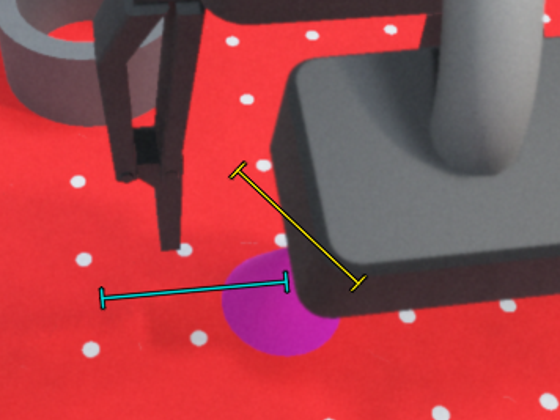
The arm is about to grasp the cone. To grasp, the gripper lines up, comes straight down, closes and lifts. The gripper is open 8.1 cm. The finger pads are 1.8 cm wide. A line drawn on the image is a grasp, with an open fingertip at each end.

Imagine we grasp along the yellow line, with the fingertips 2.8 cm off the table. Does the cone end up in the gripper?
No
